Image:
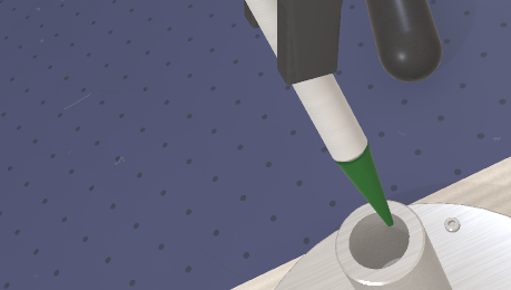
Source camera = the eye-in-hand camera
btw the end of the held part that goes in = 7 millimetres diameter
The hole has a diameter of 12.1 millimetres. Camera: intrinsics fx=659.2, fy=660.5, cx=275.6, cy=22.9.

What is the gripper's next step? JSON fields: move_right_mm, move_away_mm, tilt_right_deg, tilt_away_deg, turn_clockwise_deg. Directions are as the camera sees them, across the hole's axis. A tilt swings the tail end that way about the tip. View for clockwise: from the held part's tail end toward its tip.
{"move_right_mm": -3.4, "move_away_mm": -0.9, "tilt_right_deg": 1, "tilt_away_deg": -17, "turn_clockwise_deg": 0}
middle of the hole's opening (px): (378, 239)
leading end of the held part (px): (390, 223)
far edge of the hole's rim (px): (366, 215)
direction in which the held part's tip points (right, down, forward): [0.45, 0.83, 0.33]
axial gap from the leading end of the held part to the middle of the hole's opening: 1 mm
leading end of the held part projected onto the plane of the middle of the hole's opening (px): (392, 227)
